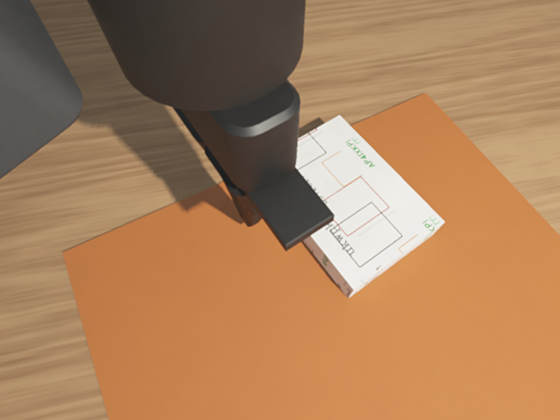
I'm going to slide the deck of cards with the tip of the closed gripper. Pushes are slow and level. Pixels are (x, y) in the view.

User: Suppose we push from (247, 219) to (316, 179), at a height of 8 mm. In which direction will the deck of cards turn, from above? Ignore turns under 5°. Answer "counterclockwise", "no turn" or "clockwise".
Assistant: clockwise
